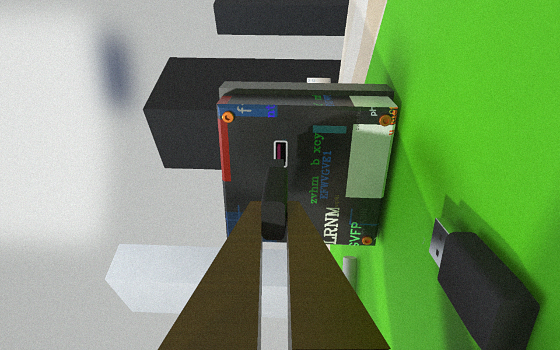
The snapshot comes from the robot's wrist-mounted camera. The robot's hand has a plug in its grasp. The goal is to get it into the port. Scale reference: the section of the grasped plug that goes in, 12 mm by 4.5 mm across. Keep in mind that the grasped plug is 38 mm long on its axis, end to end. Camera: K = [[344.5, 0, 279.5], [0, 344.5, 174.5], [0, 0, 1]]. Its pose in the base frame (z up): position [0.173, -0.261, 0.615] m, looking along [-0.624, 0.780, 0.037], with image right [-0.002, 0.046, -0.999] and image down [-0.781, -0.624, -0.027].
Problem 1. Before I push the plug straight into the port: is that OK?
Yes. It's lined up and straight, so slide it straight in.

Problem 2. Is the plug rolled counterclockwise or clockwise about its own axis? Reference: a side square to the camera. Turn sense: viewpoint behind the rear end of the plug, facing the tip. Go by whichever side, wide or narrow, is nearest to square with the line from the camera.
counterclockwise

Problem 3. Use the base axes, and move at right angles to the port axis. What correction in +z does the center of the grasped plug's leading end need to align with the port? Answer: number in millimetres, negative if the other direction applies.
0.0

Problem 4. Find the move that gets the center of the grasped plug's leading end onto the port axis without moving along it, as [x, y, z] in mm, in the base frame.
[0.0, 0.0, 0.0]

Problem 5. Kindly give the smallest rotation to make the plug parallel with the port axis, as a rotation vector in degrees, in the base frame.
[0, 0, 0]

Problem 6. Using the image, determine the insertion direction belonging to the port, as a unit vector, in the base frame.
[-0.20, 0.98, 0.00]

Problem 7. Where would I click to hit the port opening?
(280, 154)

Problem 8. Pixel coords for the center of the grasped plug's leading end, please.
(278, 171)

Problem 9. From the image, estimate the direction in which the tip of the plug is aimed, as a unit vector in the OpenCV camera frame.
[0.05, -0.45, 0.89]

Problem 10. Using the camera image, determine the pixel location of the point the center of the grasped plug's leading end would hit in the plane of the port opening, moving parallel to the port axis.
(280, 154)

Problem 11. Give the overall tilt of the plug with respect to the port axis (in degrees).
0
